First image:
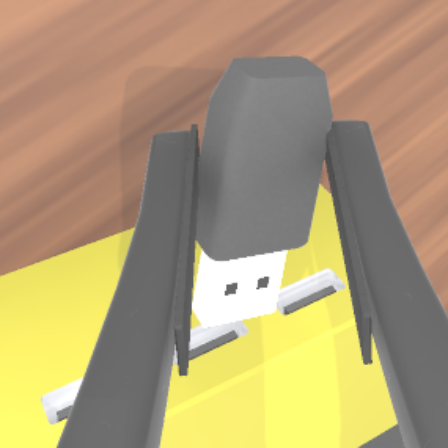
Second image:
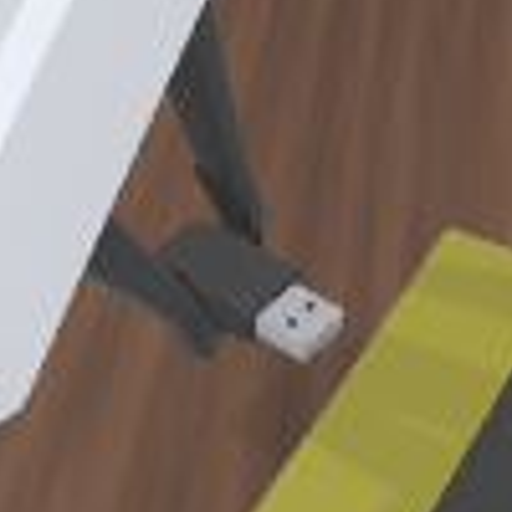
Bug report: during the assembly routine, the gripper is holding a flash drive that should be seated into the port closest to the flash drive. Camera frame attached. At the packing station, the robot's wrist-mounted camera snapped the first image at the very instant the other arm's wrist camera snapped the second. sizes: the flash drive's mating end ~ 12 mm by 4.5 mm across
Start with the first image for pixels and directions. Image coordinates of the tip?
[233, 310]

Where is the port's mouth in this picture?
[206, 337]

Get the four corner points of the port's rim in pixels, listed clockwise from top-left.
[161, 342], [234, 309], [250, 332], [176, 367]

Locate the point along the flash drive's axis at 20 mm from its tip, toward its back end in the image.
[257, 185]

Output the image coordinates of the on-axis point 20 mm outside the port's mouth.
[203, 226]

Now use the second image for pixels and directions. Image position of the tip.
[324, 337]

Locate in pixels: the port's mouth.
[362, 380]

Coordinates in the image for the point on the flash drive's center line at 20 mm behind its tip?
[243, 288]

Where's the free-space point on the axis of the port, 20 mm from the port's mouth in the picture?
[267, 344]

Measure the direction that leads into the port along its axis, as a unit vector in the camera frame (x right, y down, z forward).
[0.90, 0.32, -0.30]

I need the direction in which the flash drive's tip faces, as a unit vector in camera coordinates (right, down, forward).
[0.79, 0.43, -0.44]

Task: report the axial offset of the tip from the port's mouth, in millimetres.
8.9

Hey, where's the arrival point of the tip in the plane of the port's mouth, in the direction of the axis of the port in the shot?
[367, 353]

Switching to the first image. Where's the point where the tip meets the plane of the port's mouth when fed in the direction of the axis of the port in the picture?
[234, 360]

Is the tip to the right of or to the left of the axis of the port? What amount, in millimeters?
4.2 mm right

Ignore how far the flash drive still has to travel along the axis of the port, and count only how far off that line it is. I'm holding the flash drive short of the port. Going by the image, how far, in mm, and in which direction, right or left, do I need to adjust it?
4.2 mm, left

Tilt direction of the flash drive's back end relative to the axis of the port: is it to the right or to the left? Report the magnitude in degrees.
10.5° right

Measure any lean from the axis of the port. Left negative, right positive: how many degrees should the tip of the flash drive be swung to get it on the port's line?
10.5°

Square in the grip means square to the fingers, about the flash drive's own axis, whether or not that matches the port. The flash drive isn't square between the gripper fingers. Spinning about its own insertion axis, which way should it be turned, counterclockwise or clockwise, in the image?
clockwise

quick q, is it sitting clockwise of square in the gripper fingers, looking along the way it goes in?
no

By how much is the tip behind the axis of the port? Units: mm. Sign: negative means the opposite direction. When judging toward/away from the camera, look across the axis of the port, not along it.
-4.5

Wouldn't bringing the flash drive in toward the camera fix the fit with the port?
No

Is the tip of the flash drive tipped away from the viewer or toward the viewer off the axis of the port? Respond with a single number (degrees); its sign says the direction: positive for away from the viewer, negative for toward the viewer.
-5.9

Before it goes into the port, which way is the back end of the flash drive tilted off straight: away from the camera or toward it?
The back end is tilted 5.9° away from the camera.
